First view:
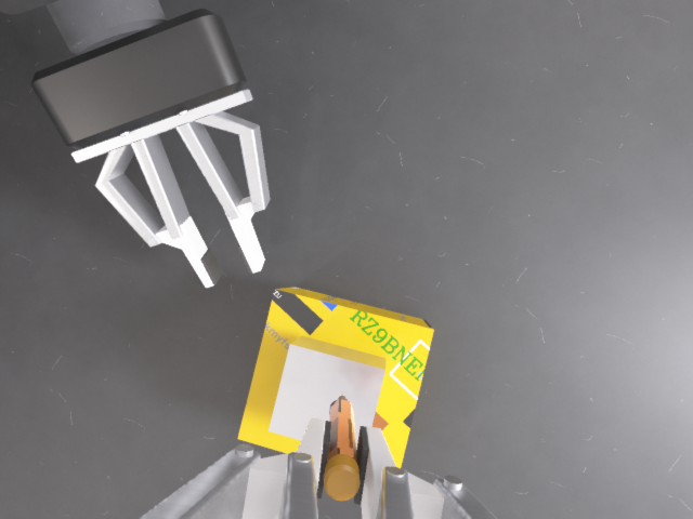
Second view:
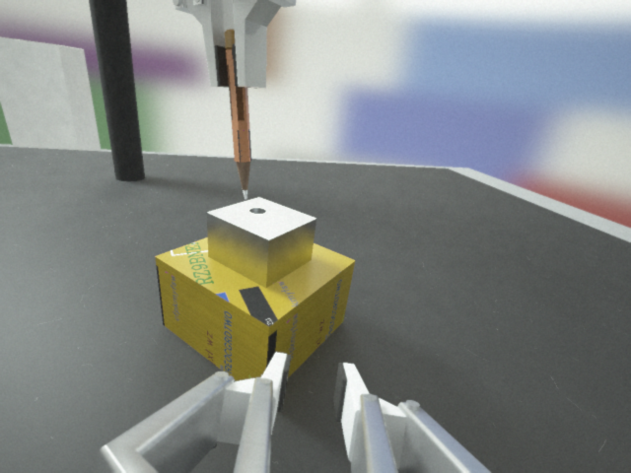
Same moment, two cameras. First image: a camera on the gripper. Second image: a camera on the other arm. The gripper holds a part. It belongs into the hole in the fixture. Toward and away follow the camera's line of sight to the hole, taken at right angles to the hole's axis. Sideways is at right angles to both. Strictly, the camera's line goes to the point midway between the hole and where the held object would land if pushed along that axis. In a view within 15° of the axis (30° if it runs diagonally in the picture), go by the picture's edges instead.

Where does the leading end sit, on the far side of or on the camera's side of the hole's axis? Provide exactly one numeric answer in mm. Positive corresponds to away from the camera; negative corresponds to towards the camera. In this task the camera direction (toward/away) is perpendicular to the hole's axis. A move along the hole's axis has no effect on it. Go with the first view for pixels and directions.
-11
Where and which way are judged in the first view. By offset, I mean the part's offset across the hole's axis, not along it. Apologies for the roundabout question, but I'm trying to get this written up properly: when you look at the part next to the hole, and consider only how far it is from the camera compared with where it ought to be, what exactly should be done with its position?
Move it farther from the camera
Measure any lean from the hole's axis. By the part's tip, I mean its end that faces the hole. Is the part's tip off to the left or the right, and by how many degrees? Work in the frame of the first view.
The left, 5.9°
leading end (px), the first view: (342, 394)
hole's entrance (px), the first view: (339, 410)
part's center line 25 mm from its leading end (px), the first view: (342, 411)
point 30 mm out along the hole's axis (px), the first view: (331, 431)
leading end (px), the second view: (245, 199)
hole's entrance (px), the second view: (257, 210)
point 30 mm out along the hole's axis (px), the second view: (259, 166)
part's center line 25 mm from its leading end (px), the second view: (243, 158)
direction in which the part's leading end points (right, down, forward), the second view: [-0.02, 0.92, 0.39]
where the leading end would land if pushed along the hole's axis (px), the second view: (245, 215)
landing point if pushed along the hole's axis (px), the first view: (344, 389)
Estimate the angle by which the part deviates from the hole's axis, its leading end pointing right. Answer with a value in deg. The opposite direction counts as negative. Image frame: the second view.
4.9
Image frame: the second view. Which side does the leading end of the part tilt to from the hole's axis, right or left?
right
